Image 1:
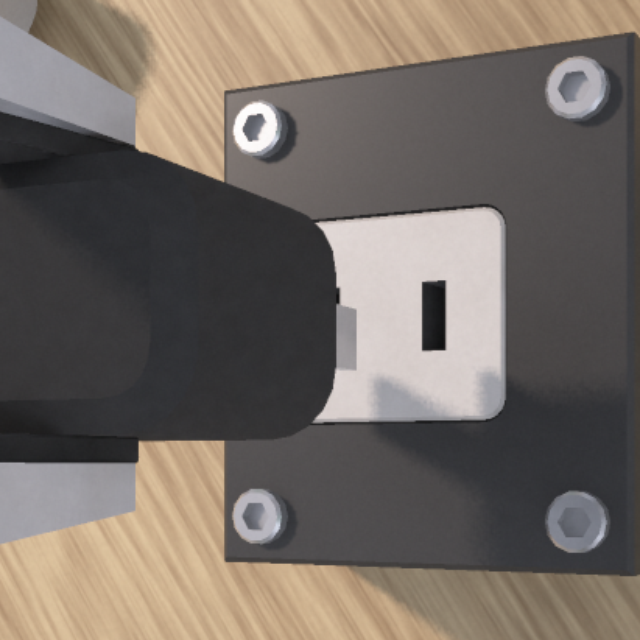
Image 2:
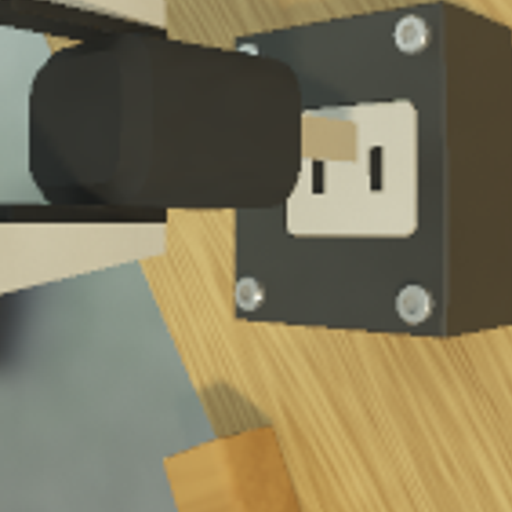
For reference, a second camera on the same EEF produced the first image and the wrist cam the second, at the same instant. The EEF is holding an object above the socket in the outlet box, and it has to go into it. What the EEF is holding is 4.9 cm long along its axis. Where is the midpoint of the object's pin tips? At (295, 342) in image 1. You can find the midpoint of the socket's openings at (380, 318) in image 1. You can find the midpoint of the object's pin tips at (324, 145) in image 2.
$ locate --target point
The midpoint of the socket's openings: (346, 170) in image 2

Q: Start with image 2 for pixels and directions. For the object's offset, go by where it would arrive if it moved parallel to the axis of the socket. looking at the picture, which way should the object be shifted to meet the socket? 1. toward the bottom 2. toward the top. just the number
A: 1
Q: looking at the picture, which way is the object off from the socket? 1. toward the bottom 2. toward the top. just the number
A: 2
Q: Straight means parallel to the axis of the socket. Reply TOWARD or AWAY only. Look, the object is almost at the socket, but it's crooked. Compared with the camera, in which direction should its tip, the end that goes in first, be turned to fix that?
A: AWAY
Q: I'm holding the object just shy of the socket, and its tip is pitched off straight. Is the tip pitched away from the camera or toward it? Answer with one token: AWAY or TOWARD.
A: TOWARD
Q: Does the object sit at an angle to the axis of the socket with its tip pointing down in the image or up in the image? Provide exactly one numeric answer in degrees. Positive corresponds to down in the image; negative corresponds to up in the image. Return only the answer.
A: 0
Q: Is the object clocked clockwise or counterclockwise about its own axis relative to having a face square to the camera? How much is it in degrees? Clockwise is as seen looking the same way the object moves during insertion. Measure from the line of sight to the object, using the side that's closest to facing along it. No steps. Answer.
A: counterclockwise, 8 degrees
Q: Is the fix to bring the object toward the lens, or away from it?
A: Away from the lens, 4.1 mm.
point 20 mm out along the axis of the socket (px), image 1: (300, 300)
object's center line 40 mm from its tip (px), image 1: (94, 305)
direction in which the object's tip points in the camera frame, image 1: [0.45, 0.00, 0.89]
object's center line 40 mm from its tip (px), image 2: (128, 126)
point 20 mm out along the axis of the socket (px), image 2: (272, 164)
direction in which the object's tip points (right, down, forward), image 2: [0.73, 0.00, 0.69]
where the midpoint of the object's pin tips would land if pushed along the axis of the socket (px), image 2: (367, 149)
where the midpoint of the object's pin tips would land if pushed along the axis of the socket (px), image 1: (343, 350)
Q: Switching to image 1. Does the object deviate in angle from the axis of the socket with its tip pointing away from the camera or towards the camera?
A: away
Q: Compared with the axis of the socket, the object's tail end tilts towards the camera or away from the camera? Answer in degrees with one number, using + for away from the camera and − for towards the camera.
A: -3
